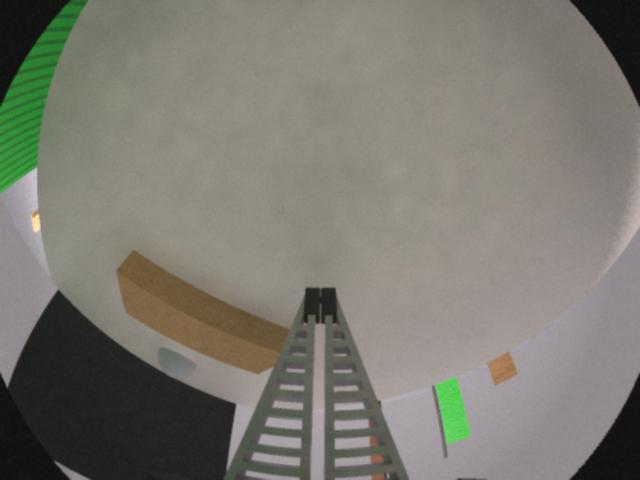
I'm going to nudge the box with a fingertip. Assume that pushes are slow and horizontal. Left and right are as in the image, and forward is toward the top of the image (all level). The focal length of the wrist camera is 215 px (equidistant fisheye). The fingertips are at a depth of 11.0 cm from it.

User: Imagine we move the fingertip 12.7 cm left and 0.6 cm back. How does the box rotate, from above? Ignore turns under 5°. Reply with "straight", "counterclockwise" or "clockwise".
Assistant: counterclockwise

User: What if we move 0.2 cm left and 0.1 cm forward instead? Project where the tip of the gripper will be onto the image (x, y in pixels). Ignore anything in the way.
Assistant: (316, 291)

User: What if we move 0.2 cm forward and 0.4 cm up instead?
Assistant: (320, 296)

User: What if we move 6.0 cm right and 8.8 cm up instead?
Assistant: (472, 447)

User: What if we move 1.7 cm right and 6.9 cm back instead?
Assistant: (342, 348)
